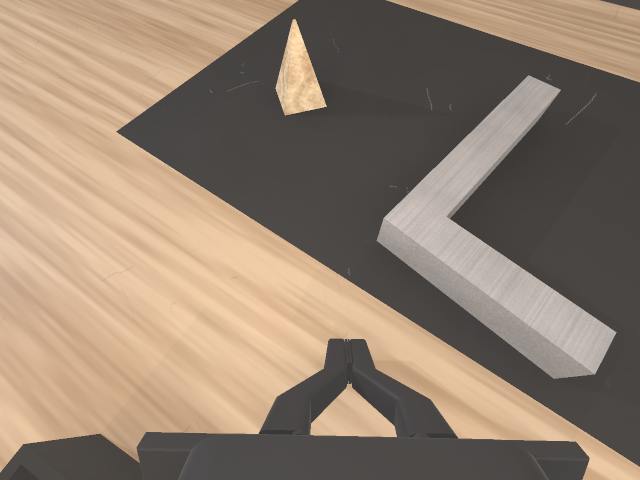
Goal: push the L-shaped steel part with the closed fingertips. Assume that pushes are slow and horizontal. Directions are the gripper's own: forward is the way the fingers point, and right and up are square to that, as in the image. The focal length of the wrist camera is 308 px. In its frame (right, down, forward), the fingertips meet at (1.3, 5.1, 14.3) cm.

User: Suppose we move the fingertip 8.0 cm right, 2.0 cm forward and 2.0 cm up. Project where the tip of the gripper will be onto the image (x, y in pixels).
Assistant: (505, 292)

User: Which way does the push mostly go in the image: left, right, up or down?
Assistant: right

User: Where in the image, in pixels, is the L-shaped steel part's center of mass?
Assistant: (481, 200)

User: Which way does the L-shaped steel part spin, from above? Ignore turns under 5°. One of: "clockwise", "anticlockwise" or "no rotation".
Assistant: anticlockwise

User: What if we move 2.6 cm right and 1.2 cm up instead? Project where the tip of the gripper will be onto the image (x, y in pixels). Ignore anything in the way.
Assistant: (404, 327)

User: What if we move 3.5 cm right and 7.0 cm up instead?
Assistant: (439, 200)
